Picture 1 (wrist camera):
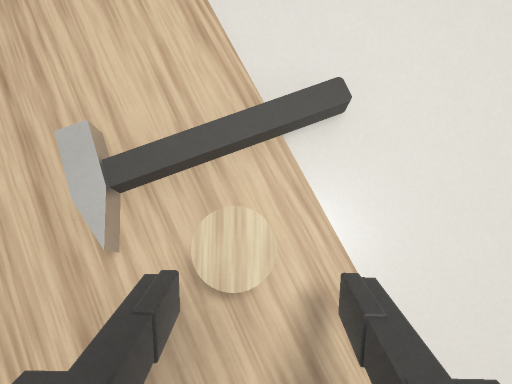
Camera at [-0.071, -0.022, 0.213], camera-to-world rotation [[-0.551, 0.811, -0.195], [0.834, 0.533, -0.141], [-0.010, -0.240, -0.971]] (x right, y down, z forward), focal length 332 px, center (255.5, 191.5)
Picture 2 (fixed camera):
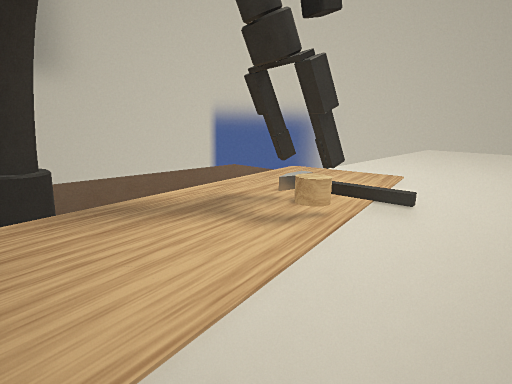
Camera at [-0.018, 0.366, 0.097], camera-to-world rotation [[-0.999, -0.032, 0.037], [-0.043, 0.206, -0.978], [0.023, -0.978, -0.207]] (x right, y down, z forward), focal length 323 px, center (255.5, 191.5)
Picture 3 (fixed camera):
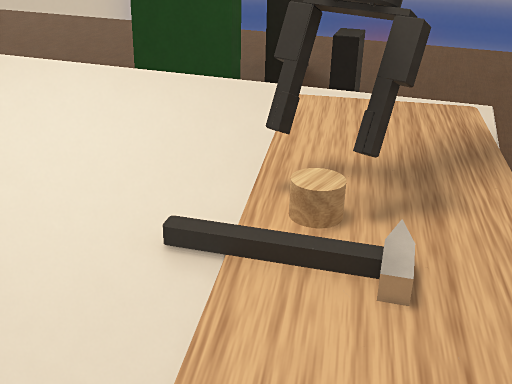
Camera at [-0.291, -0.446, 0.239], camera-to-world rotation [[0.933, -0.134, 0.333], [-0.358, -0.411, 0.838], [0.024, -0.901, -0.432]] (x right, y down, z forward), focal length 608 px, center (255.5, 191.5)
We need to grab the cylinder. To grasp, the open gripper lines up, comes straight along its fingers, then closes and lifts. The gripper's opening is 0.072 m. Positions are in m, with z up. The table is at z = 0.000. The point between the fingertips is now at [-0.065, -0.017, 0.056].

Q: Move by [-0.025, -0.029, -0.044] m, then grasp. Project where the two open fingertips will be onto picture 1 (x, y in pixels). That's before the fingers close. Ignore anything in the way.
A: [183, 224] and [302, 226]

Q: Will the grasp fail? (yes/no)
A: no

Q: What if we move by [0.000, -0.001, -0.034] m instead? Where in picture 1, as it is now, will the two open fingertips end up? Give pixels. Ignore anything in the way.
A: [192, 287] and [322, 289]

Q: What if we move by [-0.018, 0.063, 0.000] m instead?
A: [319, 338] and [485, 341]
